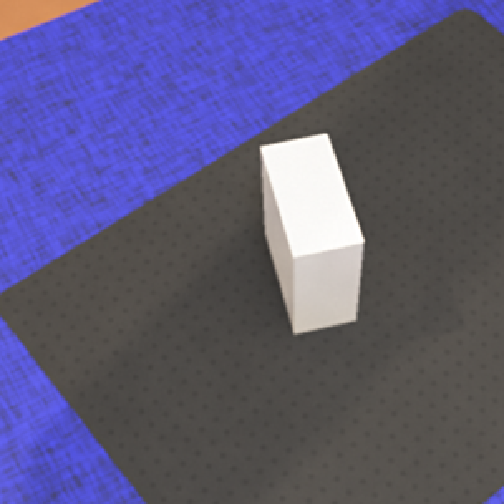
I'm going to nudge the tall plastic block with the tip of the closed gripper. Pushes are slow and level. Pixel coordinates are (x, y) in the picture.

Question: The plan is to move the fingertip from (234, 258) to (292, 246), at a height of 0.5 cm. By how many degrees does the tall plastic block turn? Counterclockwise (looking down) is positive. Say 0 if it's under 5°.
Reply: -21
